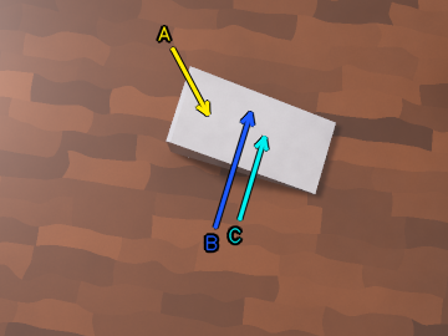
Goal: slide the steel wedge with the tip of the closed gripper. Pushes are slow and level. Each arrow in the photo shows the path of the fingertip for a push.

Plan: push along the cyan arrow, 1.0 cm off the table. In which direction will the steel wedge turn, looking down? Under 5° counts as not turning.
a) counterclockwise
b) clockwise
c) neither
a
